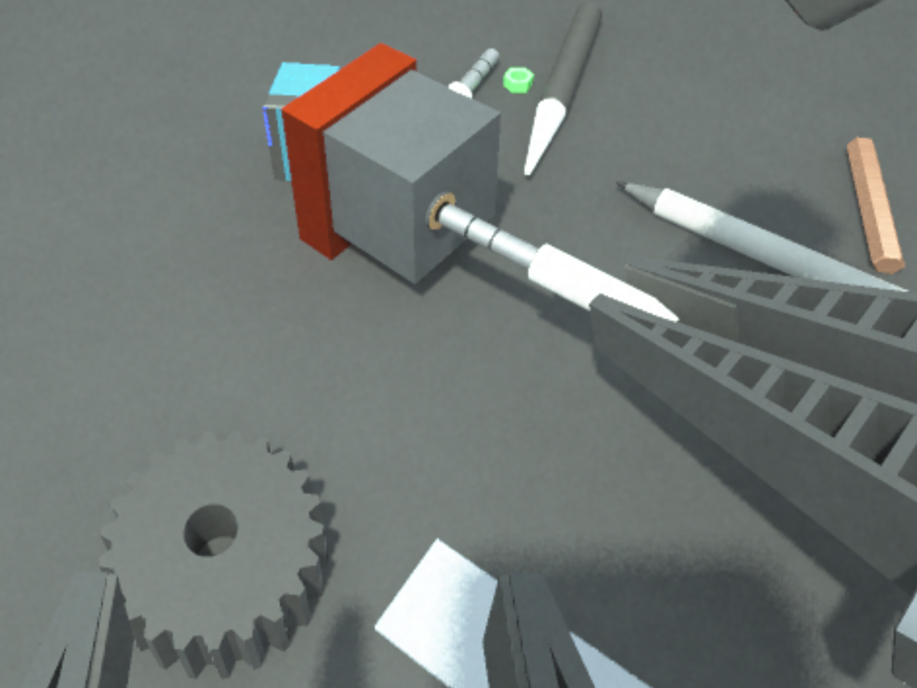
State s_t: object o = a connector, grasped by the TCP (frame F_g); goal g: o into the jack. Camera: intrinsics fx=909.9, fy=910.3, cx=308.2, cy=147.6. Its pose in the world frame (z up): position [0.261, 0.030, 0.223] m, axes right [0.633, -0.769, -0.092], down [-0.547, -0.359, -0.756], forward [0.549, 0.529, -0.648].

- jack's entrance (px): (442, 211)
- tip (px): (443, 212)
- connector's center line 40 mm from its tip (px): (572, 279)
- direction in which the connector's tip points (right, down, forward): [-0.77, -0.40, 0.50]
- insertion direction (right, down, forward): [-0.70, -0.42, 0.58]
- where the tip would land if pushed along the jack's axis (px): (434, 208)
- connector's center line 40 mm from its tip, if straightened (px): (565, 284)
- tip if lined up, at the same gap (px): (450, 216)

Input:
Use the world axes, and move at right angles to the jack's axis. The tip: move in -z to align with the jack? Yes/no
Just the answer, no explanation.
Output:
yes

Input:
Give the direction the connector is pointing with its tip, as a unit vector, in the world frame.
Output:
[0.01, 1.00, 0.05]

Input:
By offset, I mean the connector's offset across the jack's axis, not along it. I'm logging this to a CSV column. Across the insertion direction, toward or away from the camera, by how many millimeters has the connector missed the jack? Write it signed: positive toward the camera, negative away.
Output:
5

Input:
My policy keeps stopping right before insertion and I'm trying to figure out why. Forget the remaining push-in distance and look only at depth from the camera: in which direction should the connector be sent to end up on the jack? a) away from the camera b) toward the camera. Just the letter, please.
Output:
a

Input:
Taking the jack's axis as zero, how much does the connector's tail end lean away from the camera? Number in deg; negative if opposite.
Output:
+6

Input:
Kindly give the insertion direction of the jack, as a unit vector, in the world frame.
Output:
[0.11, 0.99, 0.00]

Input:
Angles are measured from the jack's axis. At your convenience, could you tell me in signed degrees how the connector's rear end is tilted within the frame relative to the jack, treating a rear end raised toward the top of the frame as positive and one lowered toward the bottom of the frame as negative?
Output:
+3°
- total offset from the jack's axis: 5 mm
